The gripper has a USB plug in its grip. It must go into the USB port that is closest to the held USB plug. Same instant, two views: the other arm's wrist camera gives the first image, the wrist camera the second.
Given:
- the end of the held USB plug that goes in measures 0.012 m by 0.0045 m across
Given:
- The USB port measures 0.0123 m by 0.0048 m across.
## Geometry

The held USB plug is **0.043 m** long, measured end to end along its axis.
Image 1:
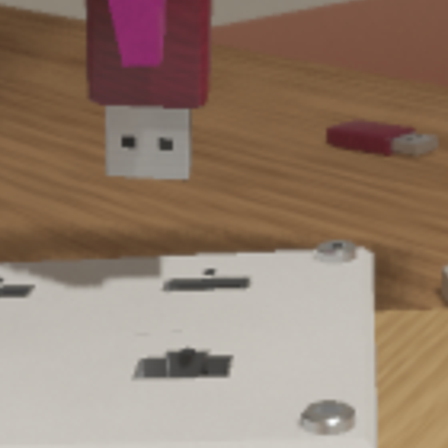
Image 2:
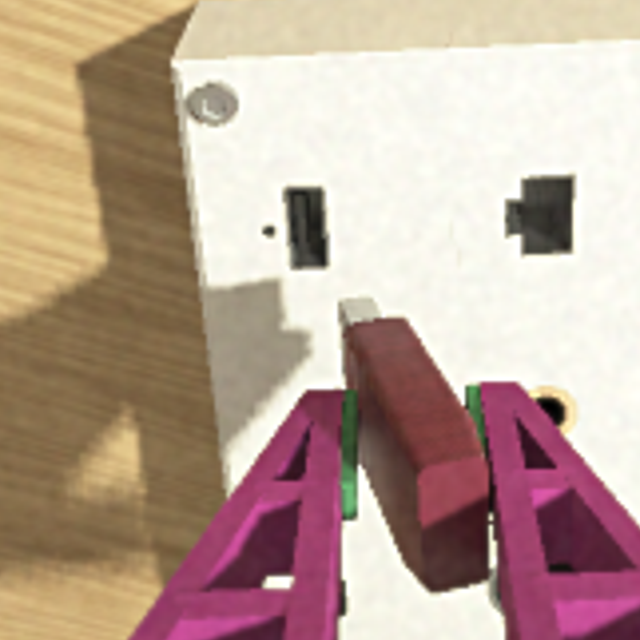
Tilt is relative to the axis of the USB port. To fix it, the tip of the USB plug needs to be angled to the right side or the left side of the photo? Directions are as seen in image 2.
It needs to be angled to the right side.
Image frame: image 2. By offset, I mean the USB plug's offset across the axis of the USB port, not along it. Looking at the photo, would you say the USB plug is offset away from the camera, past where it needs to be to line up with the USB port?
Yes
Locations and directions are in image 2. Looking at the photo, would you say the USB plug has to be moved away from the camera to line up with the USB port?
No
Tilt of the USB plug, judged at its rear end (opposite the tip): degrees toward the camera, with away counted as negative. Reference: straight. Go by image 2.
8°
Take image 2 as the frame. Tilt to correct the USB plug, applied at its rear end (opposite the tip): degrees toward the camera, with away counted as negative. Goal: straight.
-8°
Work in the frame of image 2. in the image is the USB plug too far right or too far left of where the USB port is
too far right
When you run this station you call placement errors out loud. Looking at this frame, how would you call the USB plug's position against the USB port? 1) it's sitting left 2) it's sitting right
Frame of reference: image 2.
2
